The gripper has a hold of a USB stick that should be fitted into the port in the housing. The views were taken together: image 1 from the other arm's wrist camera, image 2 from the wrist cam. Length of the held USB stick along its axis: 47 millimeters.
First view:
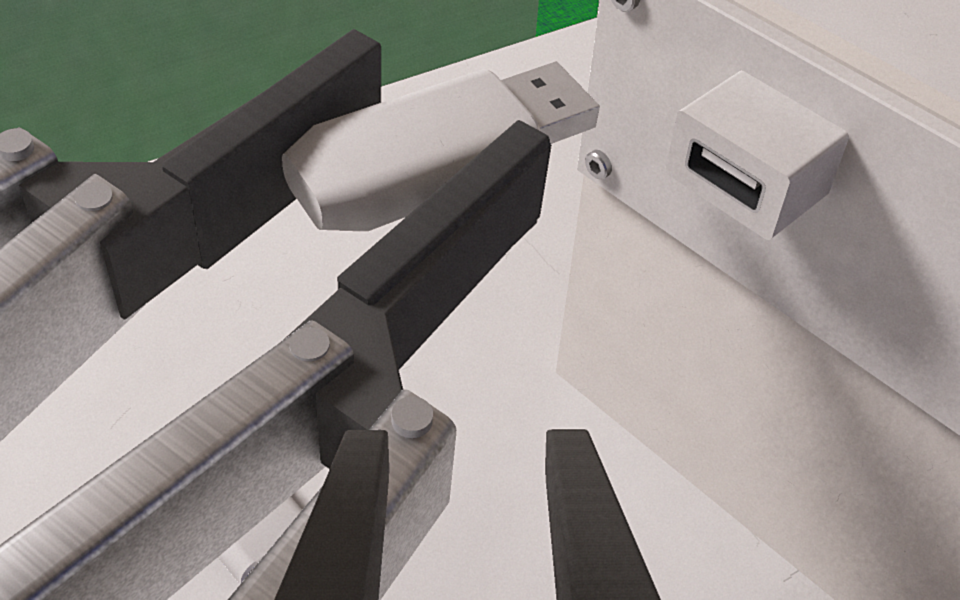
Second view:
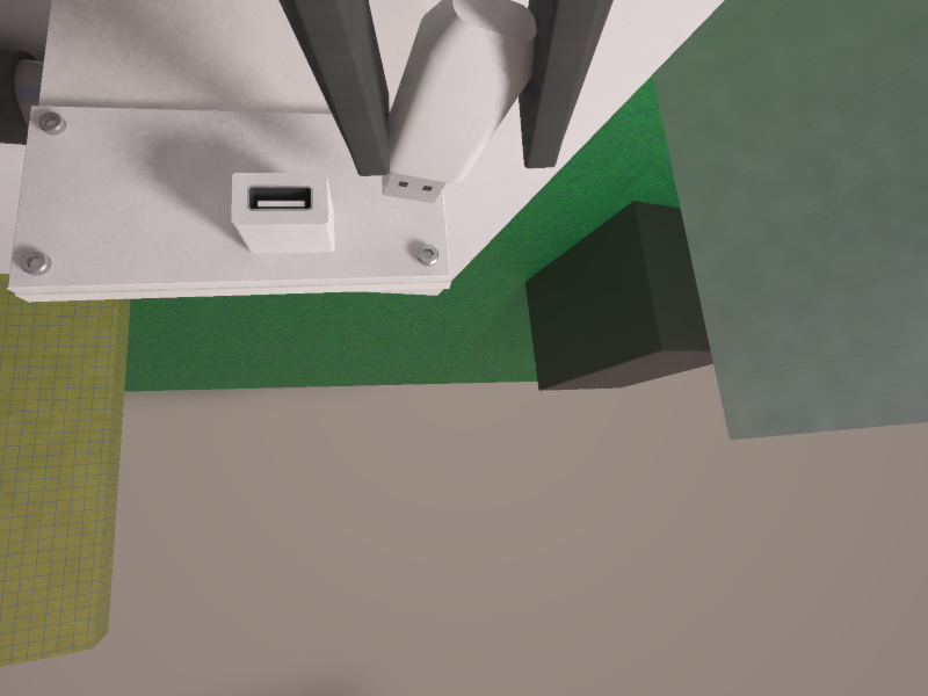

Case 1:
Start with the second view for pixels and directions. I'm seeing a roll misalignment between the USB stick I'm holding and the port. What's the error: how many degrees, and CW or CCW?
3° CW
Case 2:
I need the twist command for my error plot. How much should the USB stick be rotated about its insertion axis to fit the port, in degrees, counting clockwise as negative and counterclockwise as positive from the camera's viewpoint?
3°
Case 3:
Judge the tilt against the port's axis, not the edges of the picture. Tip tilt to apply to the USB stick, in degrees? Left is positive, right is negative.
-12°
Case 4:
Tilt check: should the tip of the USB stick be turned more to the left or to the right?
right
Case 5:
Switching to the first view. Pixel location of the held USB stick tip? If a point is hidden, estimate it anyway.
[576, 93]
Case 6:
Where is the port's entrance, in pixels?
[724, 175]
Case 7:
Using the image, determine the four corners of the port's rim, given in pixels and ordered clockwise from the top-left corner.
[693, 139], [763, 184], [755, 211], [686, 166]
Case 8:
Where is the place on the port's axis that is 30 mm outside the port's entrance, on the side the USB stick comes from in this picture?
[581, 277]
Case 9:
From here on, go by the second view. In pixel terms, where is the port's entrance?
[280, 198]
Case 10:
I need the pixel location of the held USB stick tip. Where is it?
[408, 190]
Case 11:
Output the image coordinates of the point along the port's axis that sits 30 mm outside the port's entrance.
[241, 96]
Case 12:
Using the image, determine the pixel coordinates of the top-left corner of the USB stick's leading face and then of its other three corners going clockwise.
[381, 177], [433, 186], [434, 204], [381, 195]
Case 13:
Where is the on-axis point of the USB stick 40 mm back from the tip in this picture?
[477, 51]
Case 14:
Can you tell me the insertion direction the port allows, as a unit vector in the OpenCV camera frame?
[-0.15, 0.24, 0.96]
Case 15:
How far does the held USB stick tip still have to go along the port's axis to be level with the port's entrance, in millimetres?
1.4 mm
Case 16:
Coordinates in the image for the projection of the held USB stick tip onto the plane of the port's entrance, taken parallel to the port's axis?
[408, 194]
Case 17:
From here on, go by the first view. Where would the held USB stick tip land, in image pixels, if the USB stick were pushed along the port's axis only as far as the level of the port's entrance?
[582, 89]
